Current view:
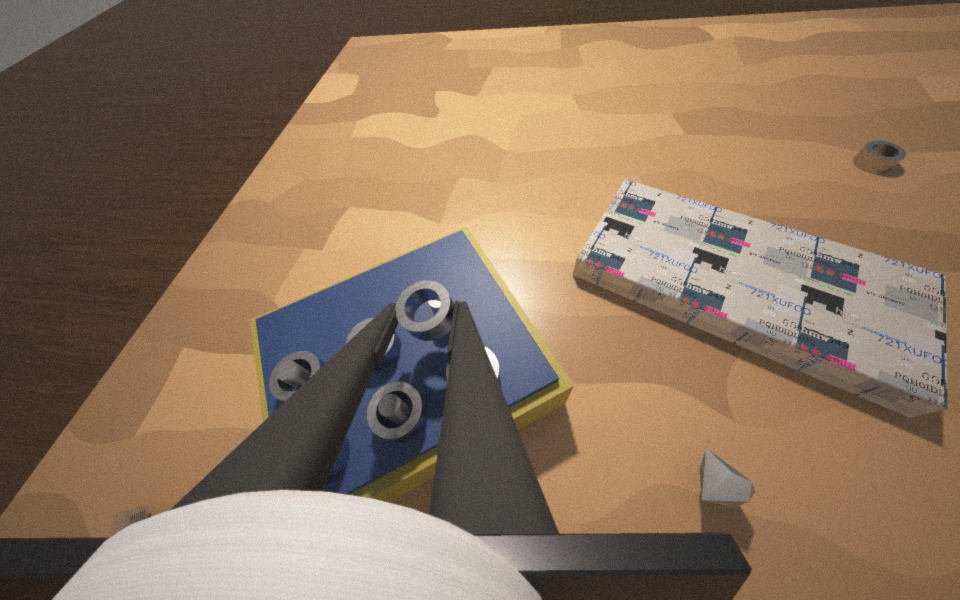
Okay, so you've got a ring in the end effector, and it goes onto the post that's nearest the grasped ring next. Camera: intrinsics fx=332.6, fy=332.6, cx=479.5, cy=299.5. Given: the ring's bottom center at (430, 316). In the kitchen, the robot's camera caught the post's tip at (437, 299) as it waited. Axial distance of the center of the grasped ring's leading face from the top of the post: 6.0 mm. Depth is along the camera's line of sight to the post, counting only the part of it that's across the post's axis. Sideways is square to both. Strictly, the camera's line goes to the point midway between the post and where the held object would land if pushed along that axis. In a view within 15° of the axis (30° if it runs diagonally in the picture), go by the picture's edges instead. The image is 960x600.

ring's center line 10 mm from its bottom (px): (423, 306)
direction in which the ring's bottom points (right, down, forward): [0.18, 0.44, 0.88]
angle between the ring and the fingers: 55°
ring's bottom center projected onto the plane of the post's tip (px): (433, 322)
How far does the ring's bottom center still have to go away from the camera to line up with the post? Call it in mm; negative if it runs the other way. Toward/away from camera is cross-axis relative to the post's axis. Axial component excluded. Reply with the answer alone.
11
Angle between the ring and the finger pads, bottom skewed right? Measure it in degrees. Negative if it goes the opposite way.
9
